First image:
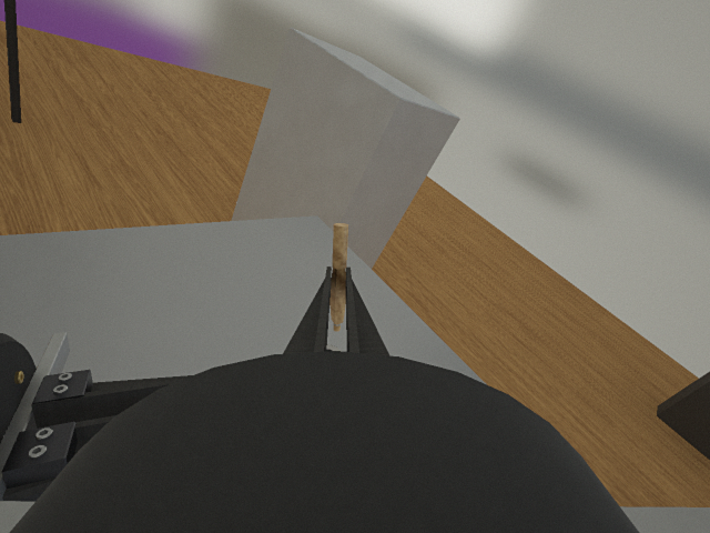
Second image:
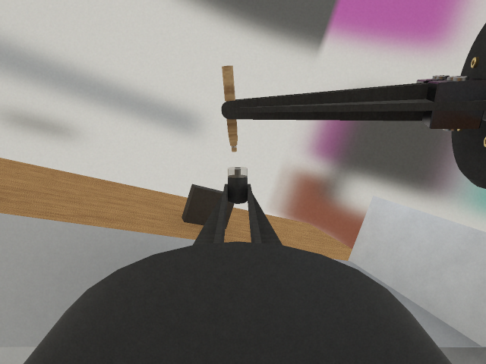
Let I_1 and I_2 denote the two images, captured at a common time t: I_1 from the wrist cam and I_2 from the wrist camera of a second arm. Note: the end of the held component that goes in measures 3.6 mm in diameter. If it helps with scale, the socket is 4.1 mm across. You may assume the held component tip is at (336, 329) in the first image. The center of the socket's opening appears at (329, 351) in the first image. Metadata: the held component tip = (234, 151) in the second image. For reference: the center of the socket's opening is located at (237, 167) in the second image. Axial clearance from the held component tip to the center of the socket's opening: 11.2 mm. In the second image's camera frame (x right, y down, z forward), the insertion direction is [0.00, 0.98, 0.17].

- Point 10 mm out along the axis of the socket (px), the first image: (333, 334)
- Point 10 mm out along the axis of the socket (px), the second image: (237, 153)
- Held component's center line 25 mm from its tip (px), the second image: (231, 114)
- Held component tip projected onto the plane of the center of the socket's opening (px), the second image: (234, 167)
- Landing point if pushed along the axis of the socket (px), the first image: (331, 348)
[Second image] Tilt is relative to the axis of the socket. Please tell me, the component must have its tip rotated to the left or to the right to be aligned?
To the left.
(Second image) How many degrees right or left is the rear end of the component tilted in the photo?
4° left.
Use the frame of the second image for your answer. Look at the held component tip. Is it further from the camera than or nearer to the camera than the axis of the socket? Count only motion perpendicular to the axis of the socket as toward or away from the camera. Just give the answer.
Further
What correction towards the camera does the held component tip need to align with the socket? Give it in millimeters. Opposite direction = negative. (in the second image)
+2.2
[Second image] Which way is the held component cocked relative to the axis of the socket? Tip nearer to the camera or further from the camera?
Further
